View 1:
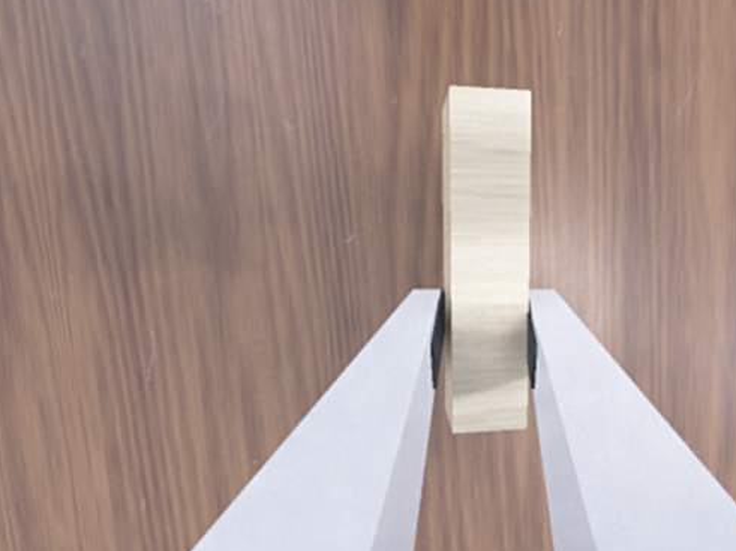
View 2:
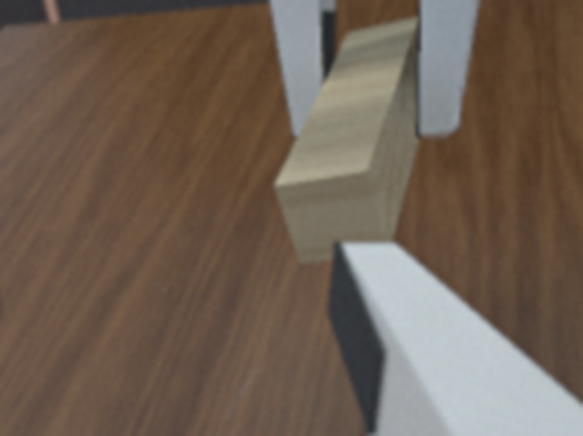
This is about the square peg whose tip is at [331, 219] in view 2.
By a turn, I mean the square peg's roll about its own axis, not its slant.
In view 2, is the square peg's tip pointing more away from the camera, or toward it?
Toward
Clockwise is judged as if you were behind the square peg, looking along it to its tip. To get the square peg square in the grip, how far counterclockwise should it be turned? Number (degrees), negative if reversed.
10
